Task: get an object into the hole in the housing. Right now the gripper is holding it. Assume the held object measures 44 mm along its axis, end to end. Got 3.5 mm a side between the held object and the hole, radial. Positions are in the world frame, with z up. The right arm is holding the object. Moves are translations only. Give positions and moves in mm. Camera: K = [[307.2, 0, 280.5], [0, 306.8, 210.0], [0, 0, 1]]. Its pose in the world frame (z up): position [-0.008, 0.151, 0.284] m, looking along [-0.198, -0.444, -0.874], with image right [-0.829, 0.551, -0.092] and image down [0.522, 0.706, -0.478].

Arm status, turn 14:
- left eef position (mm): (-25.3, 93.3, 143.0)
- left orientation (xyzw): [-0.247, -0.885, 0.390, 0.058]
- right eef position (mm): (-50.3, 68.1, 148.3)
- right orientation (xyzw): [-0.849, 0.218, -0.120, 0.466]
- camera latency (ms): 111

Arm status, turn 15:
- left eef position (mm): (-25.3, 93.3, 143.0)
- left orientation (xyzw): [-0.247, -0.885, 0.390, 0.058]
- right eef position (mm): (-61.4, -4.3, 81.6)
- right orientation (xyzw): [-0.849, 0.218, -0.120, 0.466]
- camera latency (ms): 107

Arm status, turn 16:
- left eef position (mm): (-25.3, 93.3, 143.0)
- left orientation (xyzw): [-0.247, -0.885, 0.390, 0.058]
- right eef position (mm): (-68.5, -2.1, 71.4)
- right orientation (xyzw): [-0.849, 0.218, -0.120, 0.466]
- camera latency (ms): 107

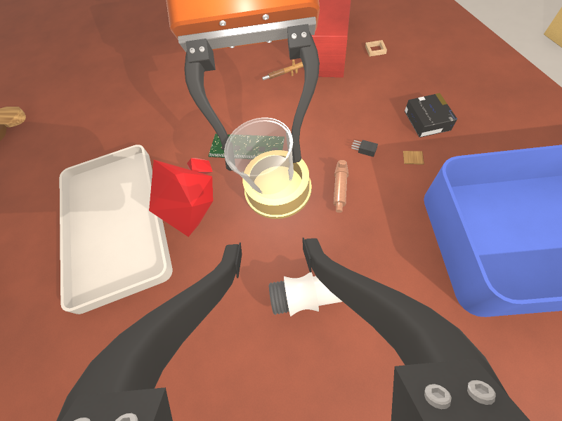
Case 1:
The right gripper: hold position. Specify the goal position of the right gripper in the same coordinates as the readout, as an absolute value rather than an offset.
(-68.5, -2.1, 71.4)
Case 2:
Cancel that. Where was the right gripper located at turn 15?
(-61.4, -4.3, 81.6)
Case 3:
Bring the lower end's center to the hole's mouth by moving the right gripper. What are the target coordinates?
(-71.8, 0.3, 67.3)
